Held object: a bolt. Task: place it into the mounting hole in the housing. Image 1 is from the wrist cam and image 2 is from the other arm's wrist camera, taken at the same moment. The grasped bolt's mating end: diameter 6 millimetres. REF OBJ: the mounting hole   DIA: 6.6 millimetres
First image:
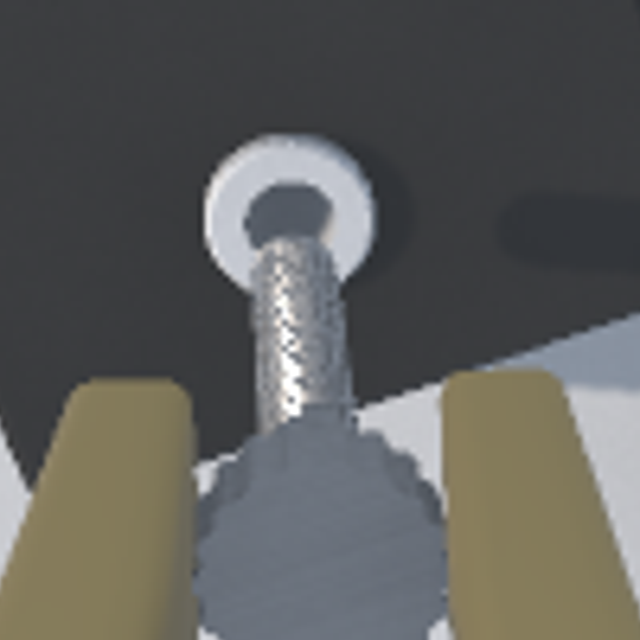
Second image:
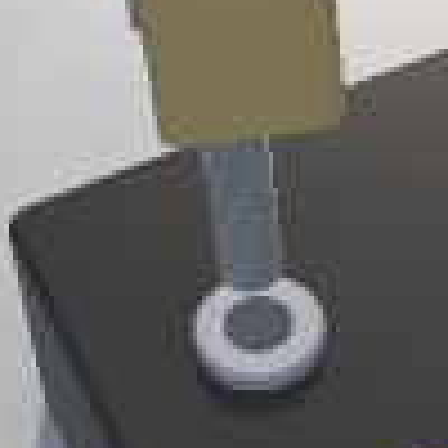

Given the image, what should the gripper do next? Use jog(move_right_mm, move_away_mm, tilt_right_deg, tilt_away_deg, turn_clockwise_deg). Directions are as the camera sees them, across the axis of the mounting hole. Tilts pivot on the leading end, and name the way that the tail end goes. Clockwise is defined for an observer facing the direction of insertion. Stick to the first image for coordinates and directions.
jog(0.1, 0.0, 0, 0, 0)
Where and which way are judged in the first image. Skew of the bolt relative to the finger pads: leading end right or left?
Left
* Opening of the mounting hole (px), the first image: [290, 224]
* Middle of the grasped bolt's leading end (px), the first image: [293, 272]
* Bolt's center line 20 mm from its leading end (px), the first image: [307, 414]
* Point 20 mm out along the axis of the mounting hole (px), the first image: [305, 353]
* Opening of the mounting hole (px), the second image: [258, 324]
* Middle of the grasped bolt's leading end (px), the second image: [251, 268]
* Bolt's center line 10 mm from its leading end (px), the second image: [241, 196]
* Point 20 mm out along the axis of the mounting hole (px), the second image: [240, 182]
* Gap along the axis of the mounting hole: 7.9 mm
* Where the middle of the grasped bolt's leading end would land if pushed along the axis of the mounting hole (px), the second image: [258, 322]
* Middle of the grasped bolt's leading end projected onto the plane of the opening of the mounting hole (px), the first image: [288, 224]
